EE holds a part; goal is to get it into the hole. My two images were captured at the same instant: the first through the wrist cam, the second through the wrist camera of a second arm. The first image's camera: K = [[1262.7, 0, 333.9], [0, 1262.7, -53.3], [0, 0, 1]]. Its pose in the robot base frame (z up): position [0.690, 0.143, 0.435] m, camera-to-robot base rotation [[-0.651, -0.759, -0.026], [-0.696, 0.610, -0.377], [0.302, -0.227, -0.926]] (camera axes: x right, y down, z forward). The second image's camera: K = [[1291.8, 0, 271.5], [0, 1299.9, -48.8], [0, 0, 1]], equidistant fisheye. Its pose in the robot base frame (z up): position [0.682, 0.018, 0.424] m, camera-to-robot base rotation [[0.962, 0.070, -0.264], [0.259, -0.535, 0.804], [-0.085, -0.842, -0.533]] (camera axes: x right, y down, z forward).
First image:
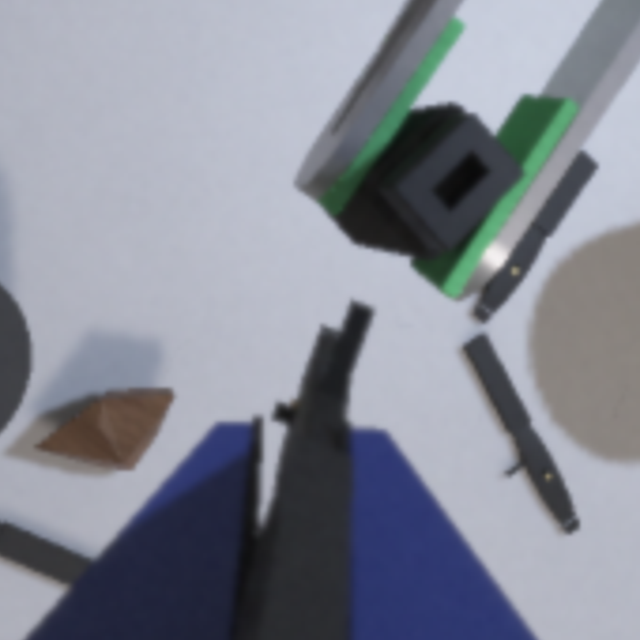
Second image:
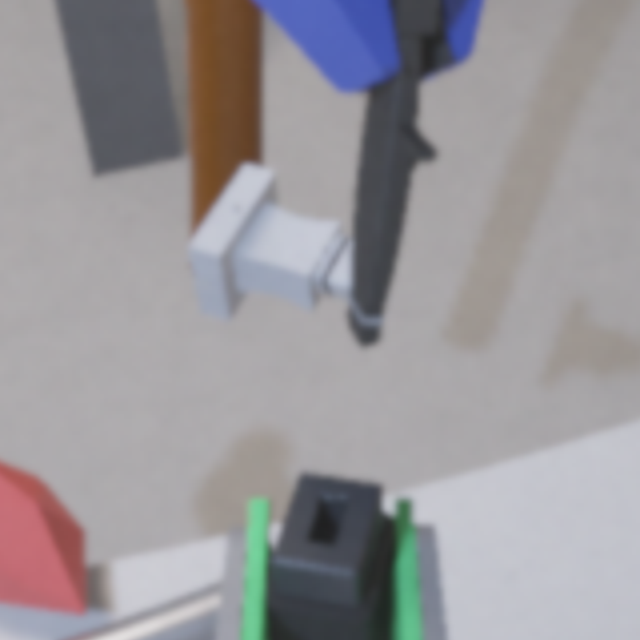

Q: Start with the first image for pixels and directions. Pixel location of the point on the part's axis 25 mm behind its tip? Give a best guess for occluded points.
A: [313, 432]
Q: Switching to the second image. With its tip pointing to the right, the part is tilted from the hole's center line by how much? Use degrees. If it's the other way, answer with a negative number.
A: -8.5
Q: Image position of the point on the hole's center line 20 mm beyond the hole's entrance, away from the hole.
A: [321, 400]
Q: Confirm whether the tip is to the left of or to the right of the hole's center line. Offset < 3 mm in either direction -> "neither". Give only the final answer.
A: Right
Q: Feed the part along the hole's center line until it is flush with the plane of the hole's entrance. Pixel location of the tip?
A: [362, 364]
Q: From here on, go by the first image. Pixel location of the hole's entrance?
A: [461, 180]
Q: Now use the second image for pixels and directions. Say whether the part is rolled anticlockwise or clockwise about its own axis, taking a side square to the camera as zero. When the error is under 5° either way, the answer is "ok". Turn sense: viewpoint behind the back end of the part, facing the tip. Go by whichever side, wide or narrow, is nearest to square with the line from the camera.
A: Anticlockwise
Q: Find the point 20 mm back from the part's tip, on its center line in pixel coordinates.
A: [381, 189]
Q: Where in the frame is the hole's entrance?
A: [328, 519]
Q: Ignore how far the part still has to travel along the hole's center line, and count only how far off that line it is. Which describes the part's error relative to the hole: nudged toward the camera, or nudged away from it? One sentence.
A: It's nudged away from the camera.
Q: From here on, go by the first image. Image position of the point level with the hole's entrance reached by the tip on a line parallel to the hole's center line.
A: [313, 346]
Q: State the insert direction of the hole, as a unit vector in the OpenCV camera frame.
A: [-0.24, 0.17, 0.96]
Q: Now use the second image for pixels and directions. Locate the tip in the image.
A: [361, 337]
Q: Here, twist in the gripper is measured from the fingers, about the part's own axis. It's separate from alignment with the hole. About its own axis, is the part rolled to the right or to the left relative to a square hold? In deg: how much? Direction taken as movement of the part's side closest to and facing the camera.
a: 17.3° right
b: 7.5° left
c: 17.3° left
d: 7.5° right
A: c
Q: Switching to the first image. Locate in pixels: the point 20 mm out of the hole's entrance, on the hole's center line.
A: [527, 182]
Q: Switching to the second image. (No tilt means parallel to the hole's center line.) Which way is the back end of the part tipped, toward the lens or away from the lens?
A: Away from the lens
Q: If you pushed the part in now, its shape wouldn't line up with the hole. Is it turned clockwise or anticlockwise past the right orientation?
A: It's turned anticlockwise past it.
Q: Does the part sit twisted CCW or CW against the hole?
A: It sits twisted 28.6° CCW.
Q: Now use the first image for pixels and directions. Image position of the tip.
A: [323, 352]
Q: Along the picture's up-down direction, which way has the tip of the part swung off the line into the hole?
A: Upward
